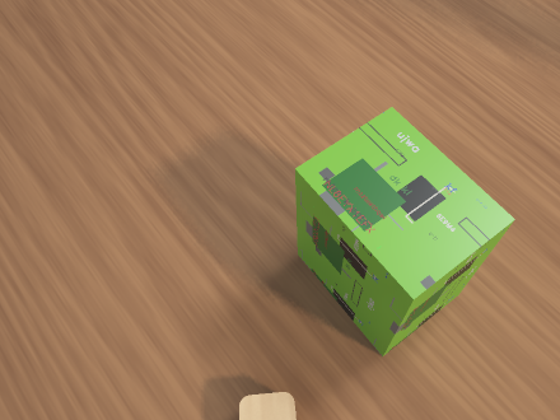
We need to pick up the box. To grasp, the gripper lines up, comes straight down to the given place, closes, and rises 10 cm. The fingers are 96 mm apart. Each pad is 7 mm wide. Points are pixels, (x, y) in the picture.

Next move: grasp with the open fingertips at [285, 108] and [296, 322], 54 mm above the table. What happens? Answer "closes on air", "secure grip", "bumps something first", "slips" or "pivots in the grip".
slips
